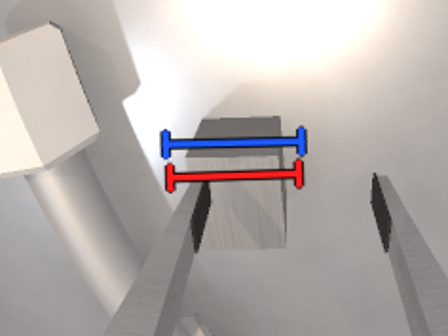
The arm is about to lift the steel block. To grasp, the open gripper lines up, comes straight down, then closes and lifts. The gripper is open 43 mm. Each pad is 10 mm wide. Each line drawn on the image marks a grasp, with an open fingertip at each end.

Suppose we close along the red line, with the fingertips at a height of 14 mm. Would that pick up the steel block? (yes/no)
yes
